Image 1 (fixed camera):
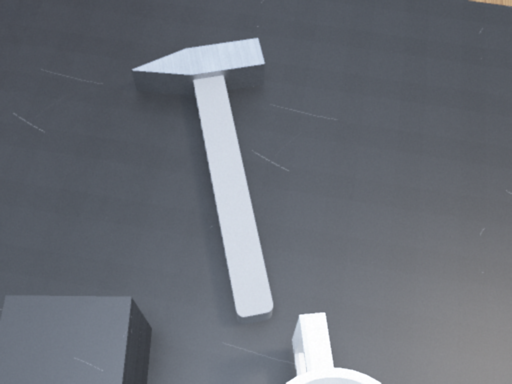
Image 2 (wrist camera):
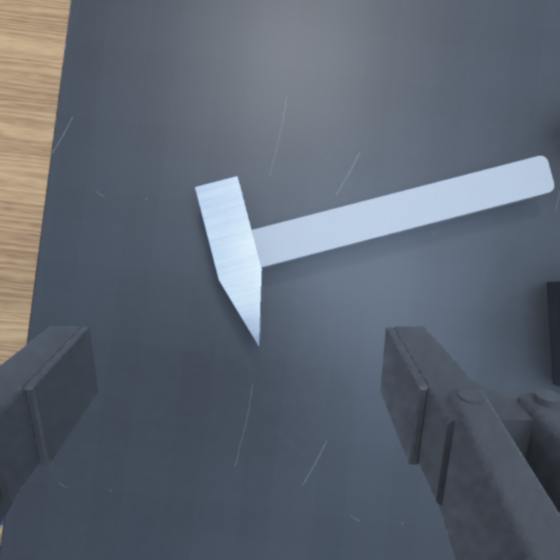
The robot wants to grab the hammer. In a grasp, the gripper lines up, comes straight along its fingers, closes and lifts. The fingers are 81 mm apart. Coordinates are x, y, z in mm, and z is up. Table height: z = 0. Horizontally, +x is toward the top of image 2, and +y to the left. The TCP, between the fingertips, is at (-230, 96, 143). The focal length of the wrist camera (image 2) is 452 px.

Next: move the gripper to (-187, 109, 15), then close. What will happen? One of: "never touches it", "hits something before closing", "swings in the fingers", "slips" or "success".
hits something before closing
